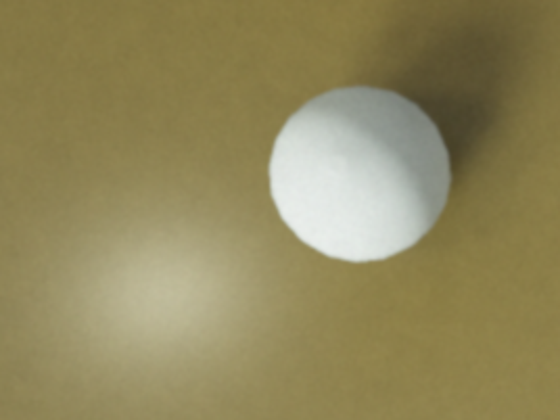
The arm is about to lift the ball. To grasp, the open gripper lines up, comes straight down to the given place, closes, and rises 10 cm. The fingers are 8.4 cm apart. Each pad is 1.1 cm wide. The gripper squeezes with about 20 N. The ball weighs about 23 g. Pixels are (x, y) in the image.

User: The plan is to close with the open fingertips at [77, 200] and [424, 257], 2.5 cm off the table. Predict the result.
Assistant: A finger catches its edge, and pushes it aside.
